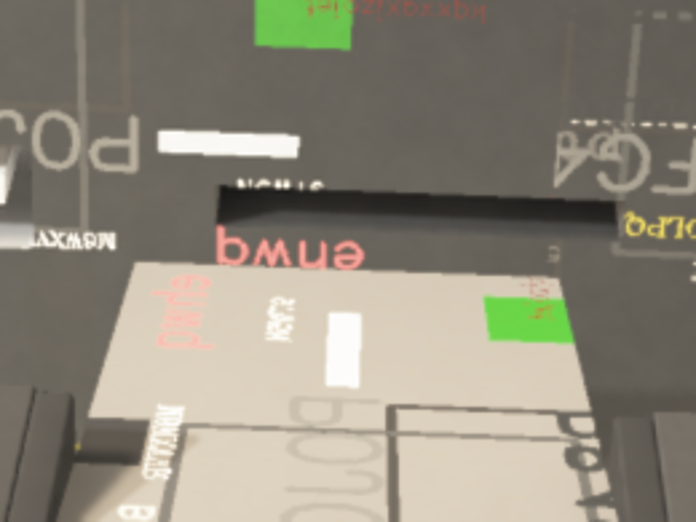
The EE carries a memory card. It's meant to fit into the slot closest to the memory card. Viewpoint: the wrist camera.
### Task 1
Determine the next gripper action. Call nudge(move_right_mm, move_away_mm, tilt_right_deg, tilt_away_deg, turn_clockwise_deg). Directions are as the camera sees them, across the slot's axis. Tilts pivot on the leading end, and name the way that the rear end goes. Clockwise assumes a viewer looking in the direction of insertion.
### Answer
nudge(4.2, 1.4, -1, 17, 0)
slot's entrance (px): x=418, y=213
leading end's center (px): x=346, y=286
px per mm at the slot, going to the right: 16.4
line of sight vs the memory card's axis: 21.3°
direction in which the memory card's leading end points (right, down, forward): [0.01, -0.10, 0.99]
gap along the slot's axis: 8.9 mm
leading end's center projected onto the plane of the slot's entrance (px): x=349, y=193
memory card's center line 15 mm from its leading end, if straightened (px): x=338, y=477
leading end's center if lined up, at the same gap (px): x=420, y=307
